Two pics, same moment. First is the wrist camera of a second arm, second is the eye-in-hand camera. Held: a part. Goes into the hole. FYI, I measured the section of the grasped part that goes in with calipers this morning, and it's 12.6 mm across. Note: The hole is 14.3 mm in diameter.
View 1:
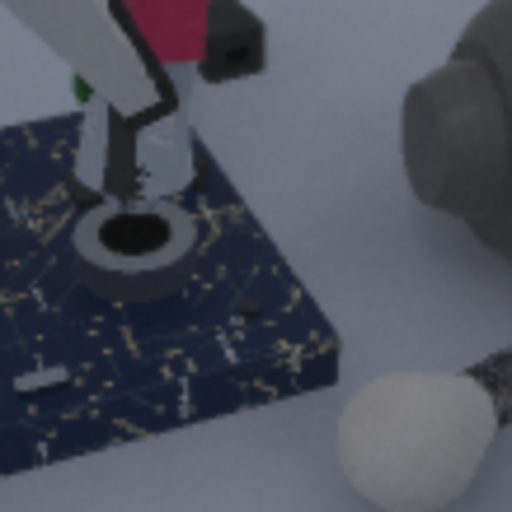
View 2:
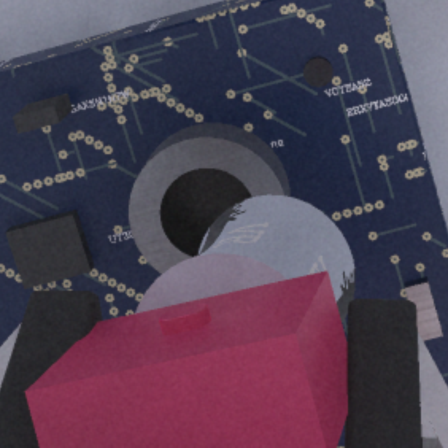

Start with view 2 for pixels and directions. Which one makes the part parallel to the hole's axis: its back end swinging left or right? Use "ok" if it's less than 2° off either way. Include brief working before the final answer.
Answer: Tip at (285, 259)
30 mm back along its center line: (228, 346)
If it were straight, that would be at (267, 375)
The difference has a component of 45.2 px left
At about 9.46 px/mm, that's 45.2 / 9.46 = 4.8 mm
Its back end leans asin(4.8 / 30) = 9° that way, so its tip points right
Answer: right
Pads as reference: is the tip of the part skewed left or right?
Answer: right
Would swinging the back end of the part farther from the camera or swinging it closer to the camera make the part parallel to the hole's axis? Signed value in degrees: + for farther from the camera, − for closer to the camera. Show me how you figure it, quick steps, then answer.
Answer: If it were straight, the part would be seen about 24° from end-on
It's seen about 21° from end-on
Its back end leans 24 - 21 = 3° closer to the camera, so its tip points farther from the camera
Answer: 3
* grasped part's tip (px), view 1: (132, 204)
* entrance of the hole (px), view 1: (134, 232)
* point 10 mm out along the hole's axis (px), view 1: (132, 190)
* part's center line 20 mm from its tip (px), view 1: (137, 99)
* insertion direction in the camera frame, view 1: [0.04, 0.78, 0.63]
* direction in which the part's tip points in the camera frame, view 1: [-0.05, 0.86, 0.51]
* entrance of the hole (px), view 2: (207, 214)
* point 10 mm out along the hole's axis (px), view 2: (198, 240)
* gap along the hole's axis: 15.9 mm
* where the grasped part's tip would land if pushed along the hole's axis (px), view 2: (292, 215)
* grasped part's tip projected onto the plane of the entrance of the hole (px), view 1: (136, 274)
